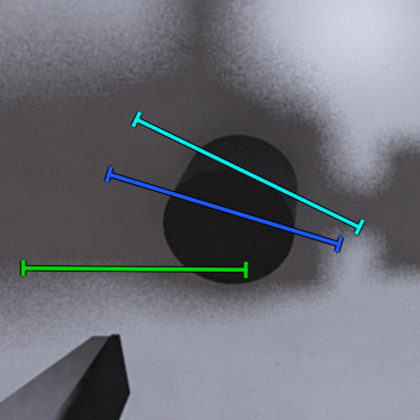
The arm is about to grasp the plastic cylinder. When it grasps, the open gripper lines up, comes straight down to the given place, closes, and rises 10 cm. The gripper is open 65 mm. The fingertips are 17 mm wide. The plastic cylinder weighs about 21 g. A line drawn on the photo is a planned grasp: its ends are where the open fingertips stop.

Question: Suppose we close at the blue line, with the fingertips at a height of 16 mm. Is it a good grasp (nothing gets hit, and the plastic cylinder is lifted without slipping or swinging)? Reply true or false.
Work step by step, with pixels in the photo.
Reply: Open fingertips: (108, 174) and (338, 244)
Way in: clear.
The fingers overlap it by 9 mm from their tips.
Width at the pads: 33 mm
Once gripped, the pads press on it head-on.
Weight: about 21 g
Center of mass: (235, 207), 1 mm horizontally from the middle of where it's gripped
The pads can hold that.
Answer: true
